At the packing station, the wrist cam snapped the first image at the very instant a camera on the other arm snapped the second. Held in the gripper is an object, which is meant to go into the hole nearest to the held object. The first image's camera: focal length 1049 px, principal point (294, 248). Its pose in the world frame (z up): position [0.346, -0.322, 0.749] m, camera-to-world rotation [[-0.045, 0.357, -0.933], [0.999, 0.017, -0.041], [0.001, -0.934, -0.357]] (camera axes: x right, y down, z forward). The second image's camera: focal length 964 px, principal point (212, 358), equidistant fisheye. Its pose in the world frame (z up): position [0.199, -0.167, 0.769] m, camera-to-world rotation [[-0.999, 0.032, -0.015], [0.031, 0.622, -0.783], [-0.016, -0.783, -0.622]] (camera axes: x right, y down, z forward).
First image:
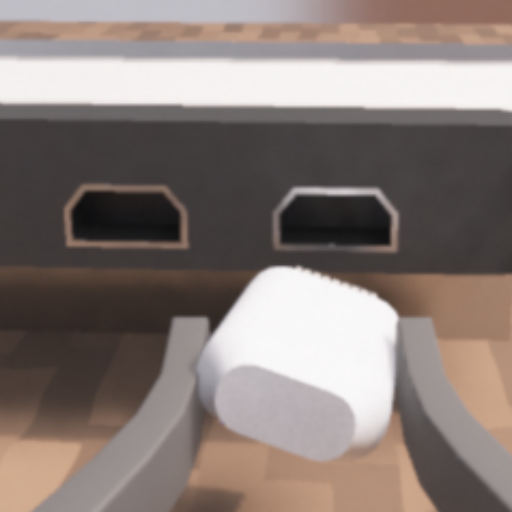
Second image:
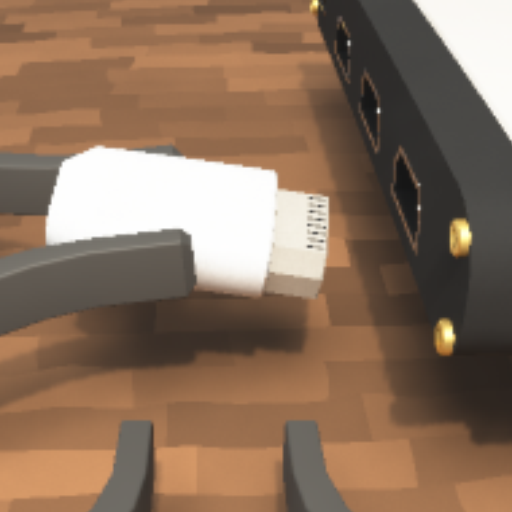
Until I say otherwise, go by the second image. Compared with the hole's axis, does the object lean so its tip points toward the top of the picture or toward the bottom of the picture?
Down
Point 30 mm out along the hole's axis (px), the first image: (333, 281)
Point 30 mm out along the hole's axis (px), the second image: (246, 196)
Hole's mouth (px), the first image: (335, 220)
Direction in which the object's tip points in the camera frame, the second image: [0.99, 0.14, 0.03]
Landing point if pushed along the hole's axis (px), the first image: (329, 273)
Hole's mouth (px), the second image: (406, 193)
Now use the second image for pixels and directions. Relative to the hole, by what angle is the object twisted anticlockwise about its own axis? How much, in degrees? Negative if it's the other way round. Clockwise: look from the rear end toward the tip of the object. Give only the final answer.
-17
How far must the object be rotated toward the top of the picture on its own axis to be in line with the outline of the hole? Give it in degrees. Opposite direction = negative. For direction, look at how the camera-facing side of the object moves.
17
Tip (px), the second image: (323, 241)
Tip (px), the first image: (328, 305)
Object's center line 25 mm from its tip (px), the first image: (310, 349)
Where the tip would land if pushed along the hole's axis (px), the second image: (400, 240)
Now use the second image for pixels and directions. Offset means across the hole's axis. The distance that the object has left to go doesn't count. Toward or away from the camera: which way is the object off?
Away from the camera
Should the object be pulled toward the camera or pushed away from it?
pulled
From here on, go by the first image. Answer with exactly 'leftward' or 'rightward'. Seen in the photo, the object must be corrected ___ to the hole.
rightward
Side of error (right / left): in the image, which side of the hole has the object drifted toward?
Left
